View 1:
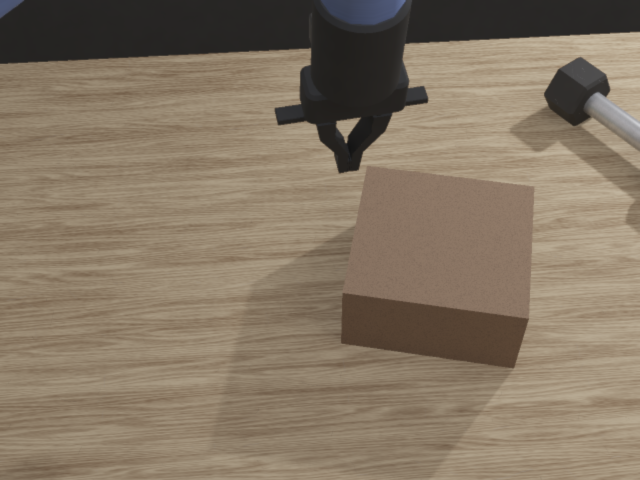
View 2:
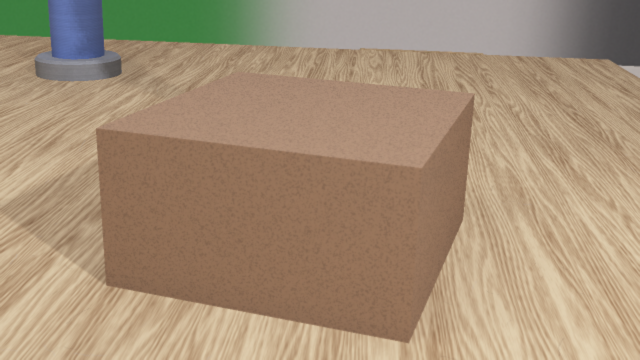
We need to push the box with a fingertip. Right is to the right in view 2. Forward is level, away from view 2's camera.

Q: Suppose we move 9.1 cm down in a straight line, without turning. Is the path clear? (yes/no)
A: no
